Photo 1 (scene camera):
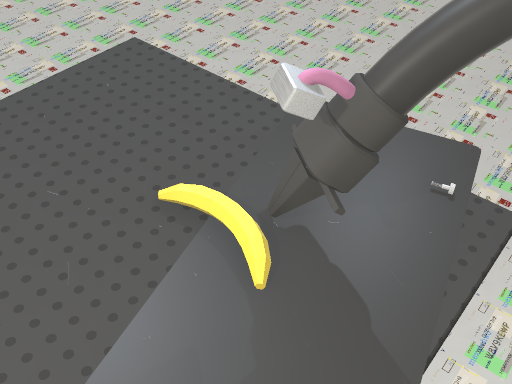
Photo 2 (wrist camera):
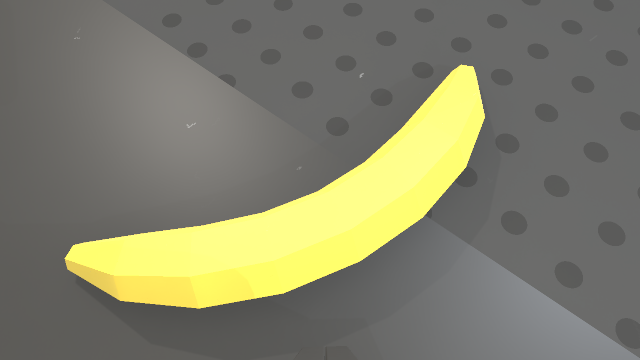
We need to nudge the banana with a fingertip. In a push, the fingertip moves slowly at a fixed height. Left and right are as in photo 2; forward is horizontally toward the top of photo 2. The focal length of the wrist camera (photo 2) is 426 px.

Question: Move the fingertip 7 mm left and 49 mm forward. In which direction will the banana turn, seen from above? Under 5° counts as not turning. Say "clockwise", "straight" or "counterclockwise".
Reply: clockwise
